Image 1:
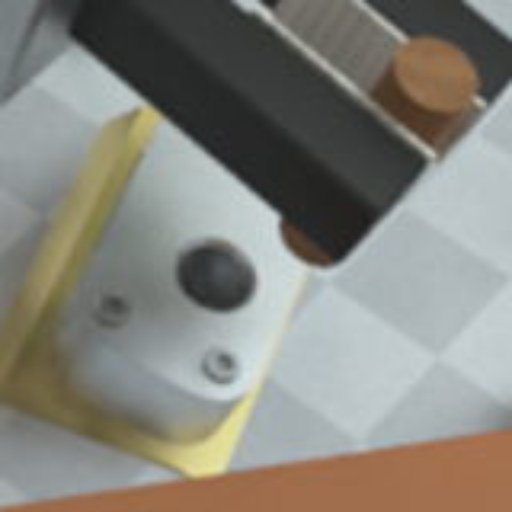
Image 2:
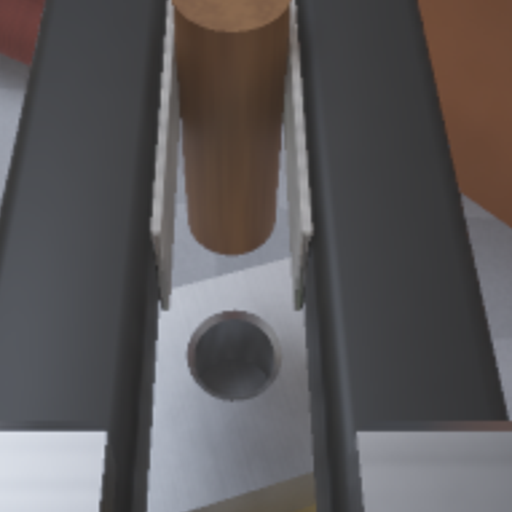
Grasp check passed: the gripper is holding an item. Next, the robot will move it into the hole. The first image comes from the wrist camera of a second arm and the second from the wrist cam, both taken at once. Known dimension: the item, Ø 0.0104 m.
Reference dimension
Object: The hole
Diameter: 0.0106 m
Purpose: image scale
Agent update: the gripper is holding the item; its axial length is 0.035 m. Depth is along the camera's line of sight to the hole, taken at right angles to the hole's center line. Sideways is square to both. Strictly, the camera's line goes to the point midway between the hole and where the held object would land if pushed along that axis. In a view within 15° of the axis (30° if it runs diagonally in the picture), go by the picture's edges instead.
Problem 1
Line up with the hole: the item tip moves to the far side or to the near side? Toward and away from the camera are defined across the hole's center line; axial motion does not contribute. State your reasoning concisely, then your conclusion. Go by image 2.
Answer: Image 2: leading end at [231, 217], hole at [234, 354]
Image 1: leading end at [316, 234], hole at [215, 274]
Let g be the gap along the axis, d the offset away from image 2's camera, and s the offset to the right in image 2
s ≈ -0.4 mm
In image 2 it looks 15.3 mm out along the axis: 0.41 g + 0.91 d = 15.3
In image 1 it looks 11.6 mm out along the axis: 0.61 g - 0.12 d - 0.79 s = 11.6
Solving: g = 20.0 mm, d = 7.8 mm
Final answer: Near side
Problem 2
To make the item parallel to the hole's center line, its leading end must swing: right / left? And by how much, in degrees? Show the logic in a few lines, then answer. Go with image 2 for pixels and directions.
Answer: Leading end at [231, 217]
30 mm back along its center line: [231, 34]
If it were straight, that would be at [231, 34]
The difference has a component of 0.0 px left
At about 11.04 px/mm, that's 0.0 / 11.04 = 0.0 mm
Its back end leans asin(0.0 / 30) = 0° that way
Final answer: 0°
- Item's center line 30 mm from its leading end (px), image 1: [416, 100]
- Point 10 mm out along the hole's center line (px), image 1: [241, 237]
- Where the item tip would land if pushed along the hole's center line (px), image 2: [231, 299]
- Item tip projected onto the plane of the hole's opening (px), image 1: [259, 309]
